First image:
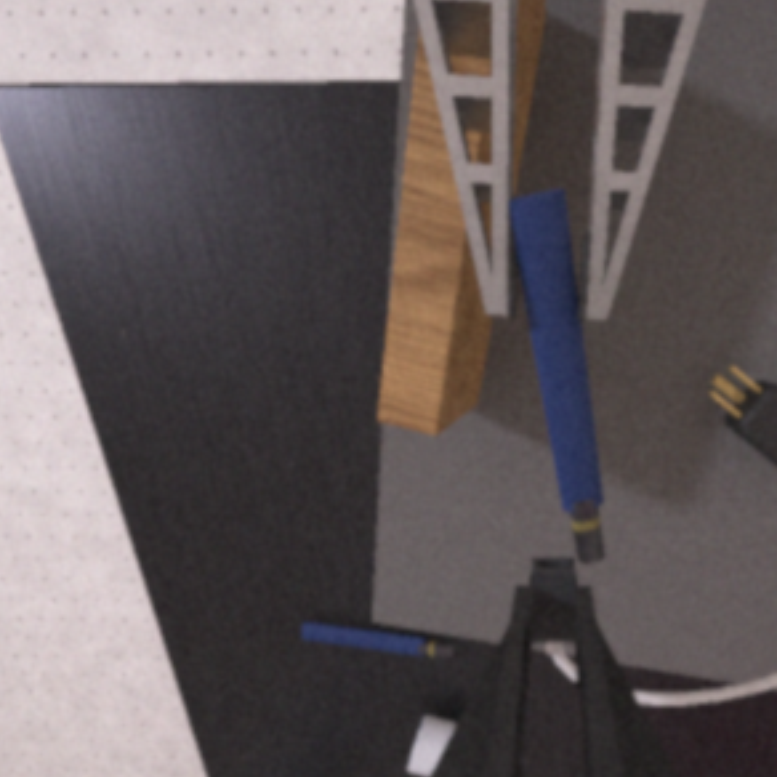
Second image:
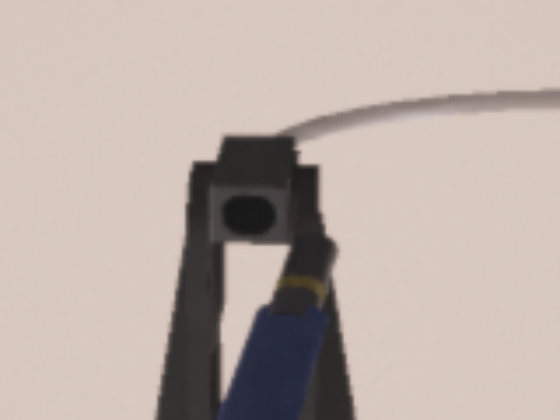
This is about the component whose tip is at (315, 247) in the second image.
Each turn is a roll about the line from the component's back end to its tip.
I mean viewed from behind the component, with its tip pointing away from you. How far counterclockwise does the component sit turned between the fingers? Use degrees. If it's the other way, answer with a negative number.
7
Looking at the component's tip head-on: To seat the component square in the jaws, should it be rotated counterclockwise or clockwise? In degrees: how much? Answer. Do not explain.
7° counterclockwise
